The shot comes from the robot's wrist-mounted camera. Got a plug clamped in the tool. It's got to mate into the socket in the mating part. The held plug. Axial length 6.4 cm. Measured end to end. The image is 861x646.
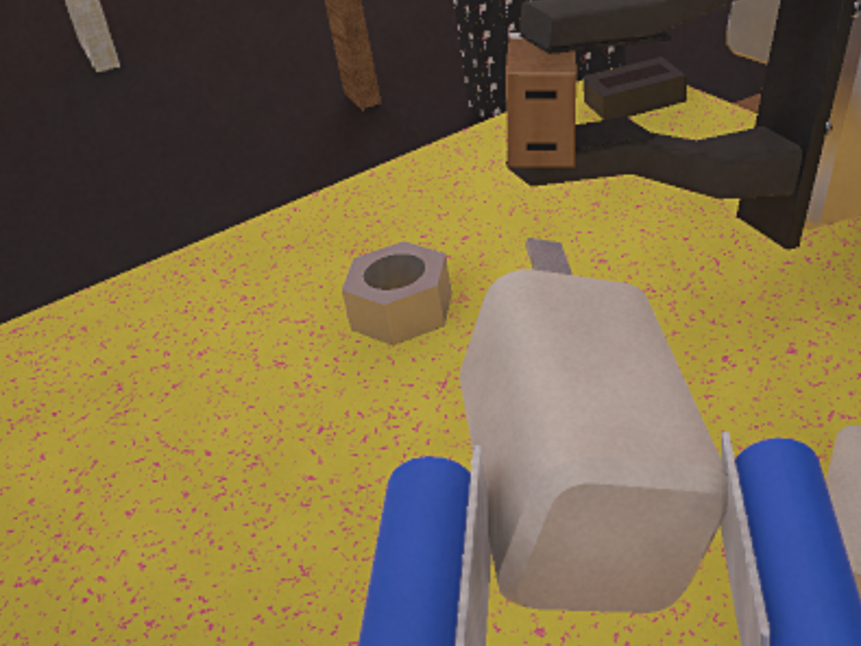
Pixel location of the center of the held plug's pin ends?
(532, 271)

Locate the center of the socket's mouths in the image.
(541, 121)

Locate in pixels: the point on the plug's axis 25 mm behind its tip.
(560, 360)

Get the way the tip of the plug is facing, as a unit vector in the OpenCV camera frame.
[-0.21, -0.49, 0.84]

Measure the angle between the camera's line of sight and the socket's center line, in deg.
27 deg

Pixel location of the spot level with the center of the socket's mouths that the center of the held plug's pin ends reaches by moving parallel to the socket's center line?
(536, 139)

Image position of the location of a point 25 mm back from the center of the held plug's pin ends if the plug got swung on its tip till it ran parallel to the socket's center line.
(529, 361)

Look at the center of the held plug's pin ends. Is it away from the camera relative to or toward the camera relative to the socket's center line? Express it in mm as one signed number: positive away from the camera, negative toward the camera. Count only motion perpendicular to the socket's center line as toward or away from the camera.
+4

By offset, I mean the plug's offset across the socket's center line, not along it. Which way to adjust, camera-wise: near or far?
Near.

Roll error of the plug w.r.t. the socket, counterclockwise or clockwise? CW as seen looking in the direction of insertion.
clockwise

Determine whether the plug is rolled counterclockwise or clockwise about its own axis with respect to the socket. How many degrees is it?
clockwise, 17 deg

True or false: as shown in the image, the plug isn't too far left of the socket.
False

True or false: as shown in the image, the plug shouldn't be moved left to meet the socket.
True

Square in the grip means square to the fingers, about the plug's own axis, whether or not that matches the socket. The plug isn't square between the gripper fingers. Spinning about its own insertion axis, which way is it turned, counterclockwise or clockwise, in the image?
clockwise

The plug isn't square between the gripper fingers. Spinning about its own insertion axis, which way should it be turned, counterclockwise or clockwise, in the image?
counterclockwise

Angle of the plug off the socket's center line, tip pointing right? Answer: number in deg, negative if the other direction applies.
-11

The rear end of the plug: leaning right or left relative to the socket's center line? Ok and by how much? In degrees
right, 11 deg

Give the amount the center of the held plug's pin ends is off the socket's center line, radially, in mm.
5 mm
